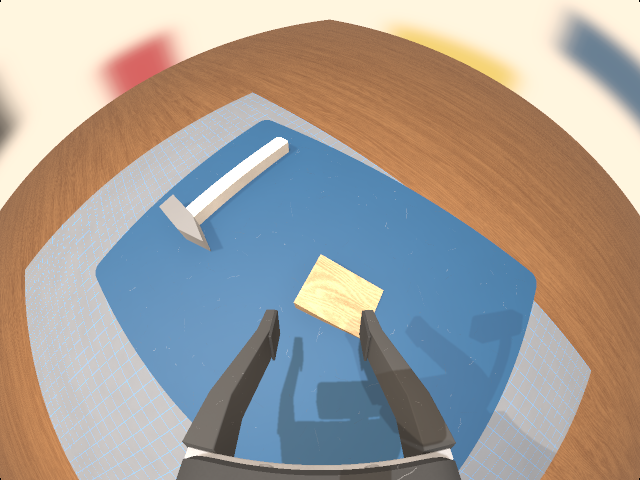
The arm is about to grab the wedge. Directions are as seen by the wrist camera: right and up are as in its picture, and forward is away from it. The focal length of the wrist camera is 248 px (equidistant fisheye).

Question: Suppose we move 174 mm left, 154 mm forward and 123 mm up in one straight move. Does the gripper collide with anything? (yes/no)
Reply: yes
